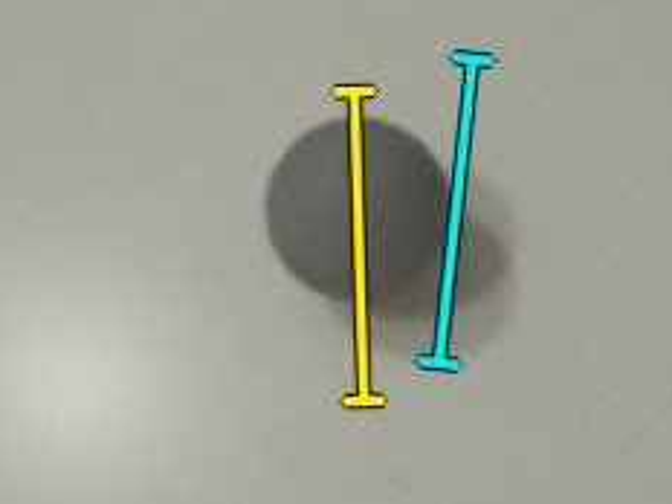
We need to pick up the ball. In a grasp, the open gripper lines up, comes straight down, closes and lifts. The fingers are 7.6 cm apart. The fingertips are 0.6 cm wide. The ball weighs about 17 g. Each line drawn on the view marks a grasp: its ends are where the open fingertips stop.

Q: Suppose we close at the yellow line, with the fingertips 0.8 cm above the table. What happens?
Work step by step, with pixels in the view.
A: Open fingertips: [354, 91] and [363, 401]
Way in: clear.
The fingers overlap it by 3.0 cm from their tips.
Width at the pads: 3.7 cm
Once gripped, the pads press on it head-on.
Weight: about 17 g
Center of mass: [360, 210], 0.2 cm horizontally from the middle of where it's gripped
The pads can hold that.
Answer: It's held firmly, and lifts cleanly.
